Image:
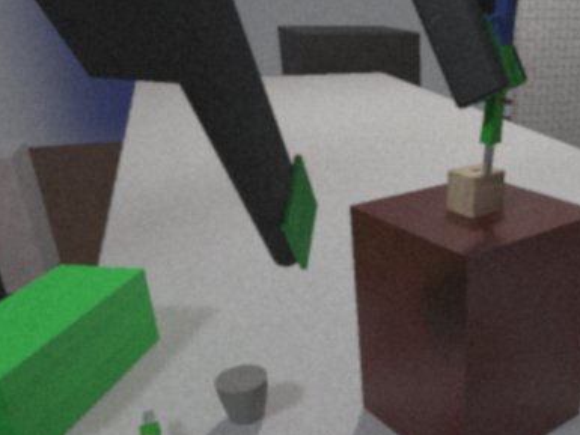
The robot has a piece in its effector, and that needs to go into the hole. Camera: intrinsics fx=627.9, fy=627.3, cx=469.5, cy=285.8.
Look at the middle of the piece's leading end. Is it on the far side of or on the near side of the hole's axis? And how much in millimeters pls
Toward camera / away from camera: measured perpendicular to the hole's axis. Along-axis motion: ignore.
Unclear from this view: probably between 11 mm to the near side and 1 mm to the near side. I'd look again from closer, or from another side.
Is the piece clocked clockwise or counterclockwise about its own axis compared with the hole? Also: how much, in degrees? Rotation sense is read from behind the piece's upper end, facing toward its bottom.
Hard to tell from this view: probably between 43° clockwise and 19° counterclockwise. A closer look or another angle would help.
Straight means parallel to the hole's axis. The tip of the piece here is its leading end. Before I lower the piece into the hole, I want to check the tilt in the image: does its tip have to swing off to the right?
Yes
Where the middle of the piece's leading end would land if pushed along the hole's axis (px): (486, 174)
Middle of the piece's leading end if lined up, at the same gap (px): (476, 169)
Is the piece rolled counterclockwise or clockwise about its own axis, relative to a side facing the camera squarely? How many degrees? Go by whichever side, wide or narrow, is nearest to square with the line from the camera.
Unclear from this view: somewhere between 65° clockwise and 3° clockwise. I'd look again from closer, or from another side.
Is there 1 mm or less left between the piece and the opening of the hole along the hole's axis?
Yes
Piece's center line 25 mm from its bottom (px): (494, 108)
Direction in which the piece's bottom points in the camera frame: [-0.10, 0.87, 0.48]
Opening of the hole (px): (476, 170)
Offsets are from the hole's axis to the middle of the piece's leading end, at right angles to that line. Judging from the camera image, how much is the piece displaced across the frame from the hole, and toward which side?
4 mm toward the right
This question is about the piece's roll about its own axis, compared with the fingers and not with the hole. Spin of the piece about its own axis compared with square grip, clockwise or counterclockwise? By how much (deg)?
Can't tell exactly from this view: somewhere between 29° clockwise and 33° counterclockwise. I'd look again from closer, or from another side.
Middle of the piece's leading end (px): (486, 173)
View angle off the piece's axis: 71°
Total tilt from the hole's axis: 6°
